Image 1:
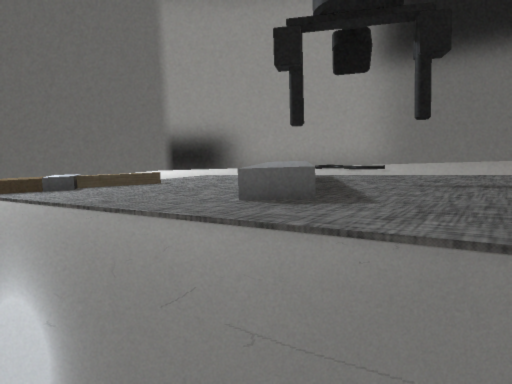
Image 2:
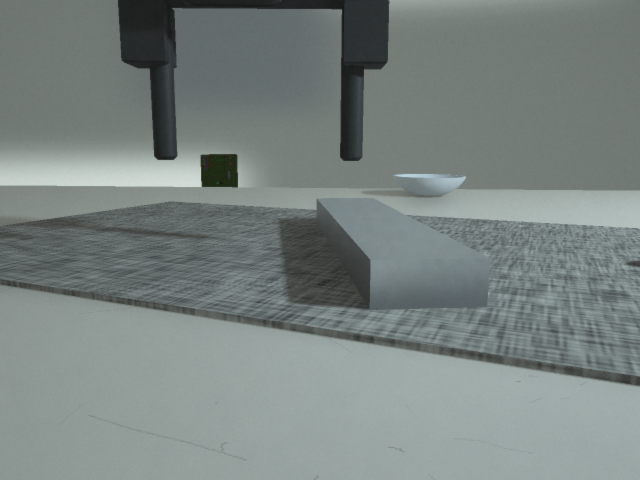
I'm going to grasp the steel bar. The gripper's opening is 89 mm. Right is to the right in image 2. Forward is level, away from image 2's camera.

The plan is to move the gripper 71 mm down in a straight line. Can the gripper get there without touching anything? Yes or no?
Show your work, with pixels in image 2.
Path of the gripper's tip: [258, 160] to [260, 286]
Height above the table: 50 mm to -21 mm
After 33 mm, a finger hits the steel bar at [347, 220].
Answer: No
